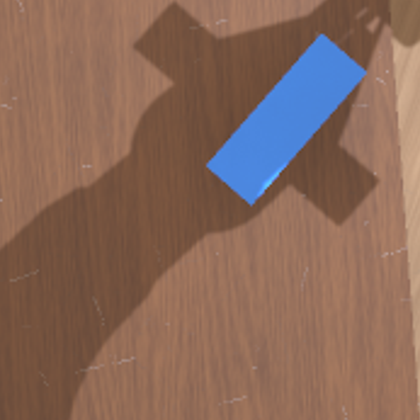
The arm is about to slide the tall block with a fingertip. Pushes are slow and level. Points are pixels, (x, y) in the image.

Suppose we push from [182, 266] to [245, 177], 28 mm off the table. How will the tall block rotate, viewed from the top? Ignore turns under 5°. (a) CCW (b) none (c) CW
b
